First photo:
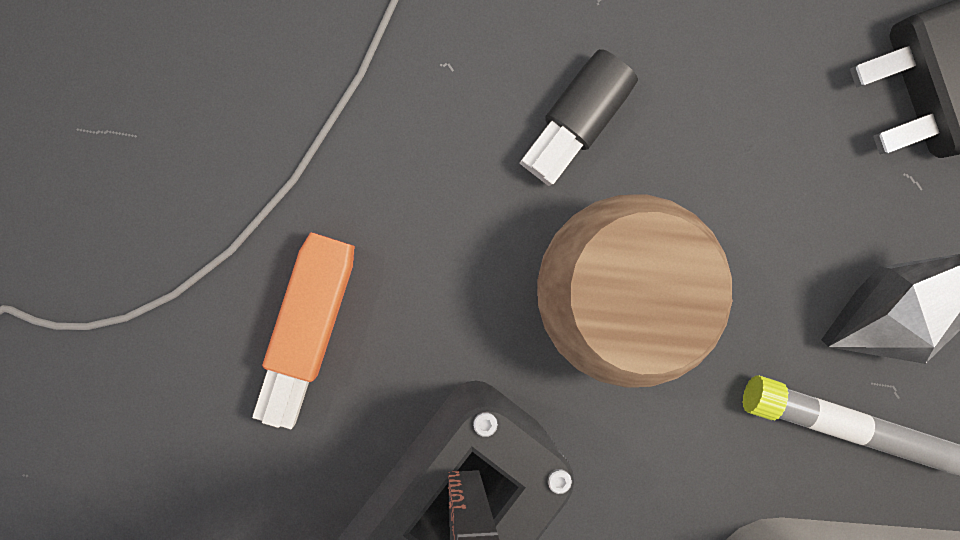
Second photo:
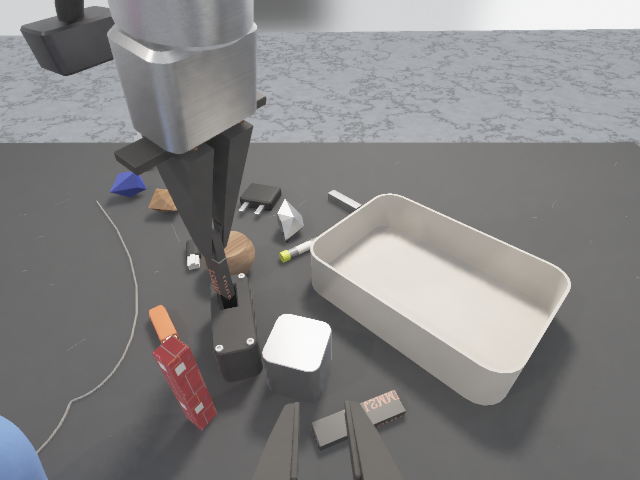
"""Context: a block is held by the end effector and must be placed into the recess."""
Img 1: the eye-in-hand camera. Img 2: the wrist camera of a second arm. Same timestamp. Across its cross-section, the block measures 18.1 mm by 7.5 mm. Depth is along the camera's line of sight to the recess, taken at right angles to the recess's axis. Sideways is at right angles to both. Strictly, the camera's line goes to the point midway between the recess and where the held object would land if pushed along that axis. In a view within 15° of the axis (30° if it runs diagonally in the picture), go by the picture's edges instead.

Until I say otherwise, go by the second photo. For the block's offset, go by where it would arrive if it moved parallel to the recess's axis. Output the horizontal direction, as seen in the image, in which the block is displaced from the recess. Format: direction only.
left

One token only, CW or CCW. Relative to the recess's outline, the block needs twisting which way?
CW

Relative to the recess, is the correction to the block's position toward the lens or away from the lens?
Toward the lens
